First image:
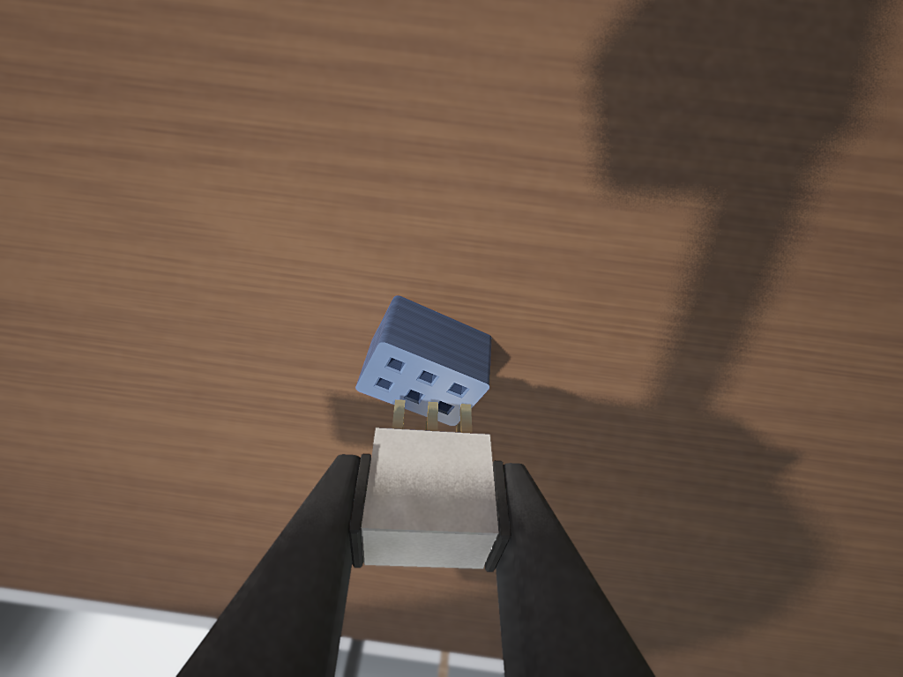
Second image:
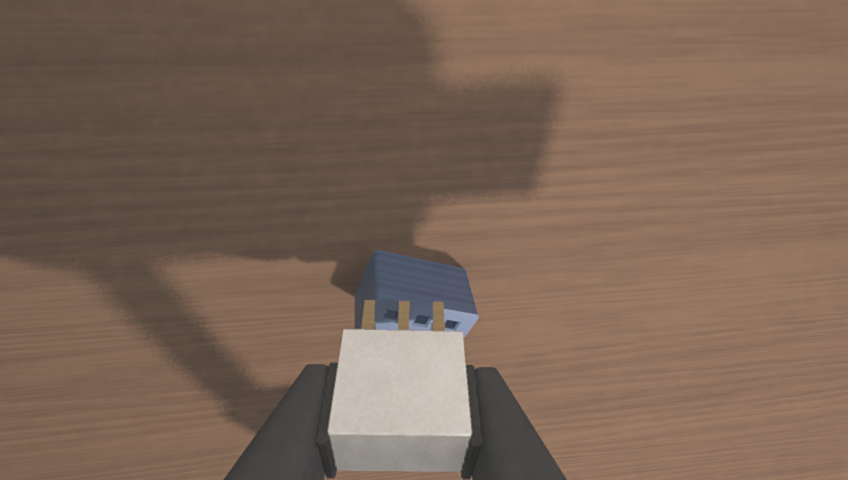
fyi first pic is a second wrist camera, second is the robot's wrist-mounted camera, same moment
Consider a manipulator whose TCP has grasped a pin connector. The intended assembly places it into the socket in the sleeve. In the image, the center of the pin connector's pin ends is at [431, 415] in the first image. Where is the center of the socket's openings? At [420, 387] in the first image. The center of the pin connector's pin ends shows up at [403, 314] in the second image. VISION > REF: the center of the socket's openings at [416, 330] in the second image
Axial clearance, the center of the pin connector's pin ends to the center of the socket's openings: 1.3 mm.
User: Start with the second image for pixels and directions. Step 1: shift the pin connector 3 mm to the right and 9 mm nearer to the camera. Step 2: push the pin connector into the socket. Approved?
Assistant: Not yet. That move goes the wrong way. Tilt the pin connector's back end 6.4° to the right, pivoting on its tip. Twist it 19.5° clockwise, as seen from its back end. Move the pin connector 3 mm to the right and 9 mm further from the camera. Then slide it straight in.
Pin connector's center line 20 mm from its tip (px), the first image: [429, 490]
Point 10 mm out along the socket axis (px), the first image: [413, 422]
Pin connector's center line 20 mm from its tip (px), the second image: [401, 391]
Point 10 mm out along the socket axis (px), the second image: [420, 364]
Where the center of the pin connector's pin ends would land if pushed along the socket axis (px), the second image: [403, 310]
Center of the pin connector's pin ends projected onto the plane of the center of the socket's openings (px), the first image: [432, 410]
